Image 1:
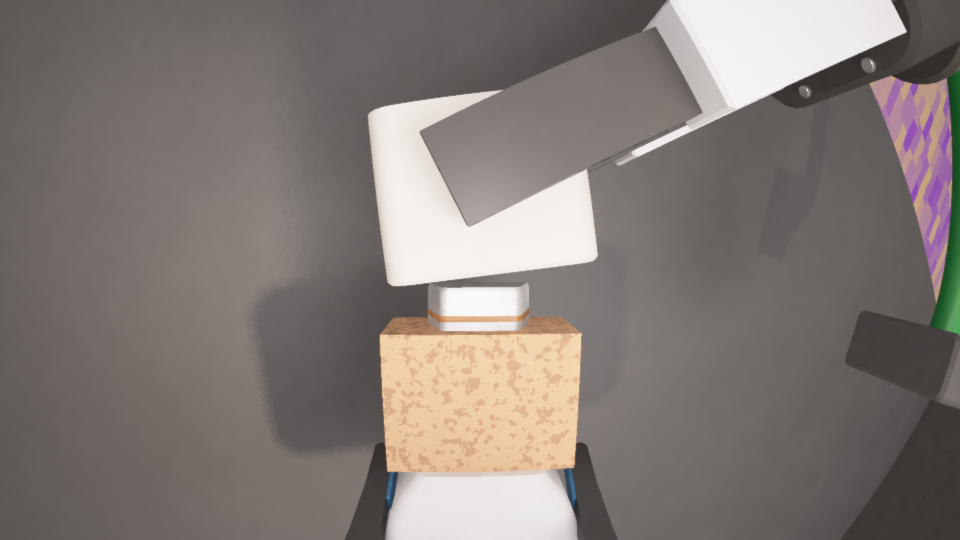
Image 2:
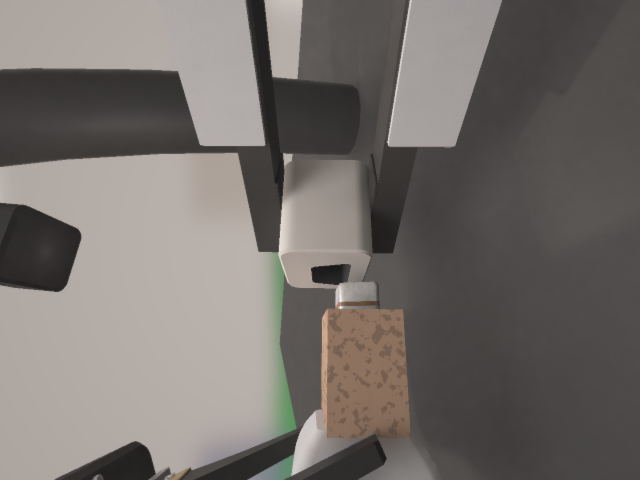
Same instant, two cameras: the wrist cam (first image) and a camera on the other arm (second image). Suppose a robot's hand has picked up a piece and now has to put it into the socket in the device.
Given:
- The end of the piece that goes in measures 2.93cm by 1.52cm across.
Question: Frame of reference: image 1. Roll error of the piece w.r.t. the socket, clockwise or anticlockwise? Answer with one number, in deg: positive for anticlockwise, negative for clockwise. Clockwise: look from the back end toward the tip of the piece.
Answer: -2
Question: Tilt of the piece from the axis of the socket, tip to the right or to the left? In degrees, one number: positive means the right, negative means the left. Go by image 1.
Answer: 7
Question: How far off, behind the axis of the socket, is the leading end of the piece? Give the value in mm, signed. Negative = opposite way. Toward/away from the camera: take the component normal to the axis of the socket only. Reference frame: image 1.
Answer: 10
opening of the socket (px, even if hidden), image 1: (478, 270)
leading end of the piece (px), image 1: (479, 284)
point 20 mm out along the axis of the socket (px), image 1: (488, 346)
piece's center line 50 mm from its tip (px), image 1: (479, 451)
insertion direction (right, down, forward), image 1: [-0.13, -0.99, -0.08]
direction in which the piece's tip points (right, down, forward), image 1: [0.00, -1.00, -0.09]
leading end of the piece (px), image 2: (354, 286)
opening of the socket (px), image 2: (330, 275)
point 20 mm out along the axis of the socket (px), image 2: (330, 322)
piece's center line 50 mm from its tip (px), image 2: (357, 418)
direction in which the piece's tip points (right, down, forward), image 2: [0.01, -0.96, 0.29]
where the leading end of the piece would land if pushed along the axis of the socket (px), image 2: (354, 276)
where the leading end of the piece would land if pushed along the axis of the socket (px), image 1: (477, 267)
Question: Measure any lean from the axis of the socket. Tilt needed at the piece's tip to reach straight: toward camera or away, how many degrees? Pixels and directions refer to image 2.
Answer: Away, 7°
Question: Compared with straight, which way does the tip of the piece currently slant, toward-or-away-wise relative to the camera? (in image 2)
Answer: Toward the camera
